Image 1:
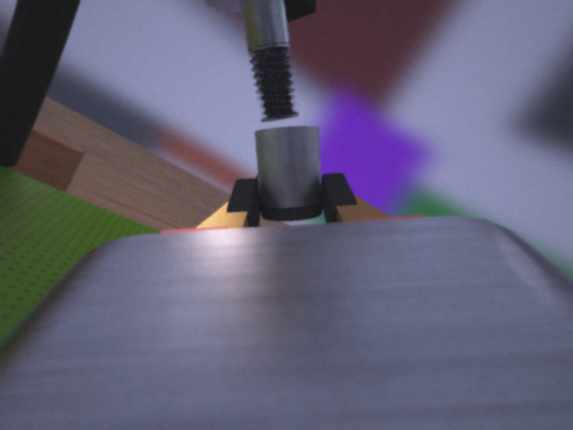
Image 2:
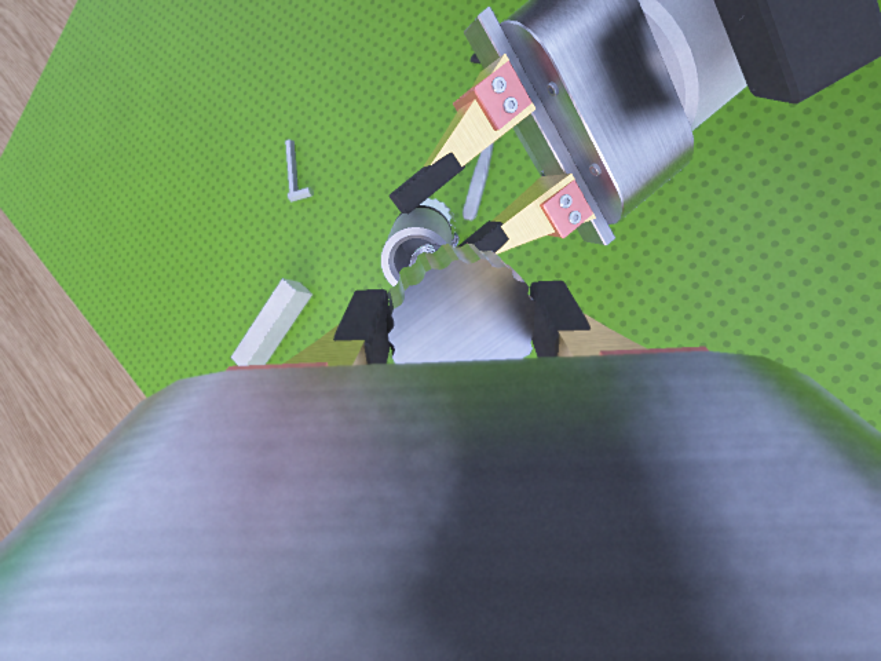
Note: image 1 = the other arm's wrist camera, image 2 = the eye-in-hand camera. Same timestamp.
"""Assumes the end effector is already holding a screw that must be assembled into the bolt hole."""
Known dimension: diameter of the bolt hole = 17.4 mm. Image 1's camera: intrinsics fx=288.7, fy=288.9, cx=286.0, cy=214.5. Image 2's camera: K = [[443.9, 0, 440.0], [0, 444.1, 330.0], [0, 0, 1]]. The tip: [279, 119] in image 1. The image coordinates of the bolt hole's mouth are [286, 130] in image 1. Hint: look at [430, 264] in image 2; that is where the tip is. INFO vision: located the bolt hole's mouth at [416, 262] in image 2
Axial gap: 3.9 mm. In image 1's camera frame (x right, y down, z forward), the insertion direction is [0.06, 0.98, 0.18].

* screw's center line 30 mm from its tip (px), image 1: [266, 31]
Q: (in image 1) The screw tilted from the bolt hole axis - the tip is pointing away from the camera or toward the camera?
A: away
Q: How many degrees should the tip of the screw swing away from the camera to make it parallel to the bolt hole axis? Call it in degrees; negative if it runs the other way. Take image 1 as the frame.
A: -10
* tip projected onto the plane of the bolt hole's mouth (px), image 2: [431, 260]
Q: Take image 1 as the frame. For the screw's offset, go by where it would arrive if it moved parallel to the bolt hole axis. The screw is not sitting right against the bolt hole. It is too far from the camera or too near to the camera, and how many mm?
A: Too near to the camera, by 4.8 mm.
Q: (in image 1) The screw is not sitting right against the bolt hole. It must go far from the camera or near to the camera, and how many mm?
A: Far from the camera, by 4.8 mm.
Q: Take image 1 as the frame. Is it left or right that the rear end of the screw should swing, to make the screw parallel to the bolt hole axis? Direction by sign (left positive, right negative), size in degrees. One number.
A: -5
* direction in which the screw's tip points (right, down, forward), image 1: [0.15, 0.93, 0.35]
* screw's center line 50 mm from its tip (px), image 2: [461, 324]
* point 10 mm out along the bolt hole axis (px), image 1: [285, 104]
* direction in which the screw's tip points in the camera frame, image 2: [-0.18, -0.44, 0.88]
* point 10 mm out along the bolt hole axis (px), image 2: [415, 272]
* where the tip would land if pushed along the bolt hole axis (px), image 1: [280, 129]
